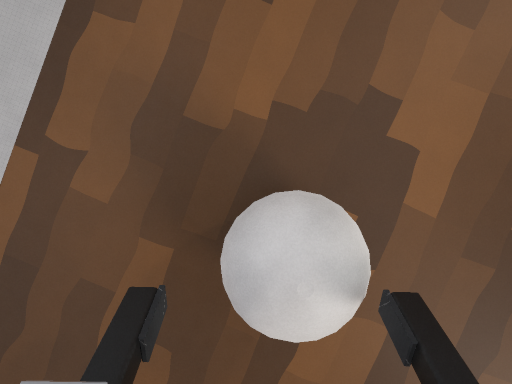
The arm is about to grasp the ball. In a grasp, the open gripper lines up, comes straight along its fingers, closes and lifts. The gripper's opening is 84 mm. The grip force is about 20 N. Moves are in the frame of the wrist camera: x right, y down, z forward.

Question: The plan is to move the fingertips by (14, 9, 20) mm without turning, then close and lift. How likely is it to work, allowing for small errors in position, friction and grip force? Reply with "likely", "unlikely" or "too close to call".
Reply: too close to call

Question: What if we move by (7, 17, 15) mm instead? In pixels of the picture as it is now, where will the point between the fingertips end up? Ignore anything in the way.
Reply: (288, 326)

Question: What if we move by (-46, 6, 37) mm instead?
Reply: (178, 286)

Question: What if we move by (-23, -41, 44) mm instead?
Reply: (225, 192)

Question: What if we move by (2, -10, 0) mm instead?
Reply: (279, 272)

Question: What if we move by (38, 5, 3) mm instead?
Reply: (367, 307)
